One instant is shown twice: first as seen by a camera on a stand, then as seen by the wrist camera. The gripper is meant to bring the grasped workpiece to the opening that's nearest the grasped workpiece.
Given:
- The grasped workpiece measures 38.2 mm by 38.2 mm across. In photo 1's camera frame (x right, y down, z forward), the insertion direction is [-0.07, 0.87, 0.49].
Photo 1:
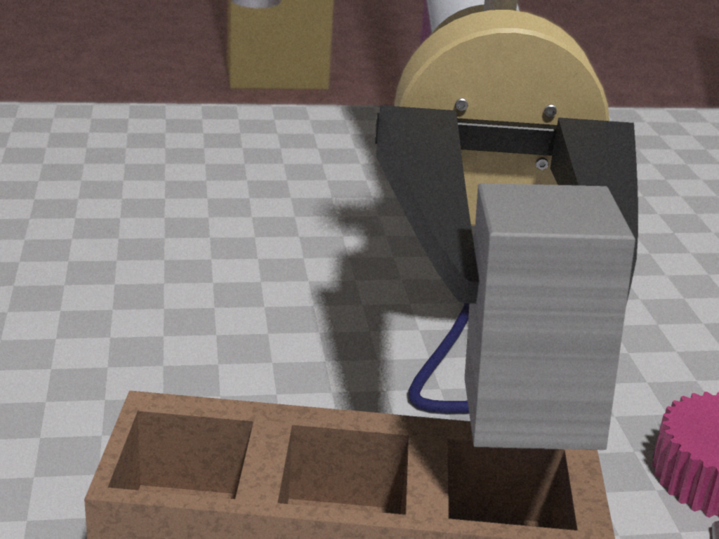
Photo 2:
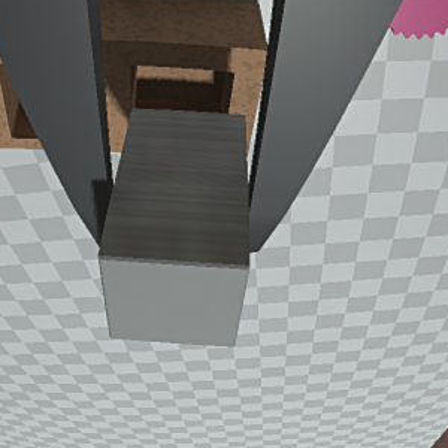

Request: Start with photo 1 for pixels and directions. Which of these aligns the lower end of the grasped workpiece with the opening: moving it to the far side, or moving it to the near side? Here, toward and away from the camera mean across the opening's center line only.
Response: Near side

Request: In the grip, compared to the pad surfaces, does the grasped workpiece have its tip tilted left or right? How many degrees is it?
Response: 2.7° right

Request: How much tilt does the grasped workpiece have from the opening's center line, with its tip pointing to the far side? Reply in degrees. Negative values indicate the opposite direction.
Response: -3.8

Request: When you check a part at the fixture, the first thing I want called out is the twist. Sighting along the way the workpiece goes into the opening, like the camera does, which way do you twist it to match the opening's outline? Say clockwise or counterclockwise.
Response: clockwise

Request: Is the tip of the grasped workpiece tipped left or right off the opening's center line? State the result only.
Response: Right

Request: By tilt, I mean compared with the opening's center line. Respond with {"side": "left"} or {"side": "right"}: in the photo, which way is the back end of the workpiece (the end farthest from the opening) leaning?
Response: {"side": "left"}

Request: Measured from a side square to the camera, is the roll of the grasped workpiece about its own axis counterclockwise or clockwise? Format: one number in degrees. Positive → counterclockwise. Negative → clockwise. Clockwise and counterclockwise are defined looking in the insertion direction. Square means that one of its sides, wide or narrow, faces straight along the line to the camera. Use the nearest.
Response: 10.2
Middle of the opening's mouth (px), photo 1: (509, 482)
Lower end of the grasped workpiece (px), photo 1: (531, 414)
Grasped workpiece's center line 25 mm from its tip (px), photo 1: (538, 341)
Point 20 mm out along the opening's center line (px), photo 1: (517, 431)
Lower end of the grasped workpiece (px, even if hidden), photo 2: (187, 154)
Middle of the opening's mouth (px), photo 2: (179, 108)
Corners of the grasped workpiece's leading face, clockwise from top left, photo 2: (134, 109), (243, 115), (233, 195), (137, 189)
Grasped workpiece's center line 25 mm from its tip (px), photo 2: (182, 201)
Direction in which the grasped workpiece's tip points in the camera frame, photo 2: [0.07, -0.75, 0.66]
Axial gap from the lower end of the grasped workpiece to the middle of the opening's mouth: 26.7 mm
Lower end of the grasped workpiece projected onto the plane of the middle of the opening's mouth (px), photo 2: (188, 108)
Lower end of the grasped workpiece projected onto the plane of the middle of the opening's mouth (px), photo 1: (519, 482)

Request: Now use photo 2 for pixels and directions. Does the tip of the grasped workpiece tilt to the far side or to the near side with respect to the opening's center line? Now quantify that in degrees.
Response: 4.4° to the far side

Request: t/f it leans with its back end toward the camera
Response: true

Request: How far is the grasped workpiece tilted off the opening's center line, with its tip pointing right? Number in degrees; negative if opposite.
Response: 2.6

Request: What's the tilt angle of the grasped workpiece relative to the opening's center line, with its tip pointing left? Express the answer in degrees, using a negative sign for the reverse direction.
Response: -2.6
